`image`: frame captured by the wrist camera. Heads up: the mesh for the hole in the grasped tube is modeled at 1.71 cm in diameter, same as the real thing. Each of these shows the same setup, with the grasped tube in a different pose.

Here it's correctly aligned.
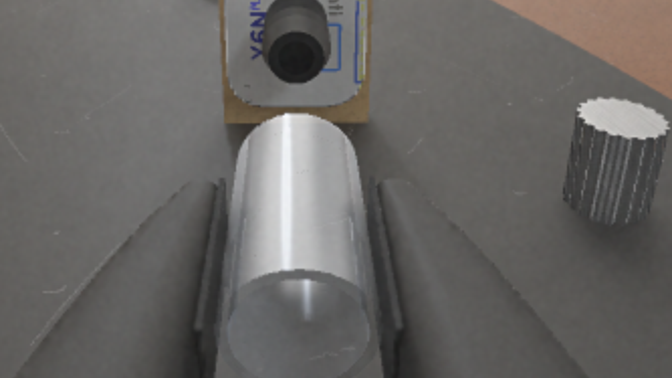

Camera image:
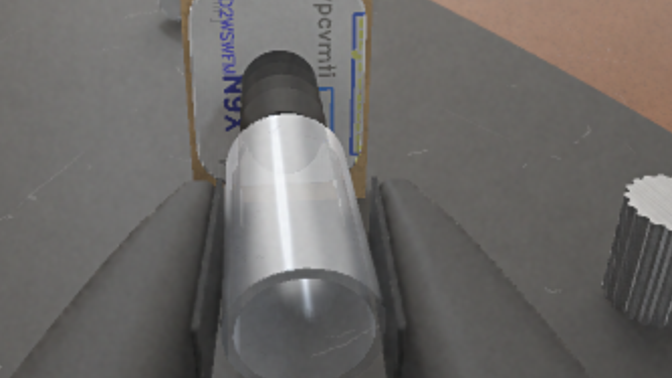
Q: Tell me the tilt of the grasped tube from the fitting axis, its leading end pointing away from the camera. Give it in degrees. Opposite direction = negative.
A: 0

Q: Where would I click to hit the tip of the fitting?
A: (284, 143)

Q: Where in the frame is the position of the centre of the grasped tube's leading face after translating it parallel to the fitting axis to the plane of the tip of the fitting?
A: (282, 132)

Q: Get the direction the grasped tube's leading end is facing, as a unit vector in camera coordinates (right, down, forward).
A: [-0.08, -0.46, 0.89]

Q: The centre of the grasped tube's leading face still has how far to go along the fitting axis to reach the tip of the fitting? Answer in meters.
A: 0.014 m

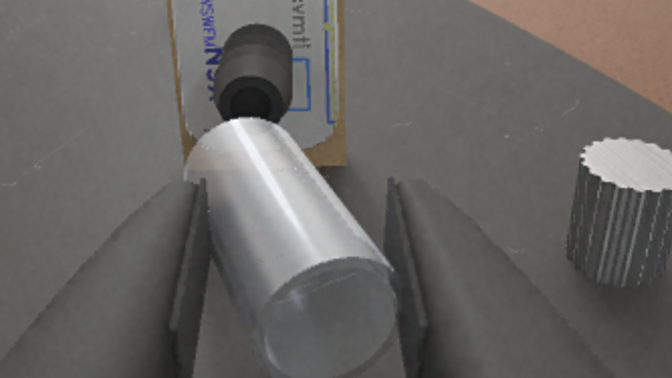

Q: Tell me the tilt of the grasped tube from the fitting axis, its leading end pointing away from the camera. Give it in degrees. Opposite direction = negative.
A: 4

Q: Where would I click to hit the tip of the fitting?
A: (251, 105)

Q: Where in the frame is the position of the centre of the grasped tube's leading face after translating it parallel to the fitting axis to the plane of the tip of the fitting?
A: (251, 105)

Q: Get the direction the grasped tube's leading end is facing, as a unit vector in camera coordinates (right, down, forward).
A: [-0.33, -0.42, 0.85]

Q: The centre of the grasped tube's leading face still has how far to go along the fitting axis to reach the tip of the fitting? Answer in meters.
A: 0.027 m
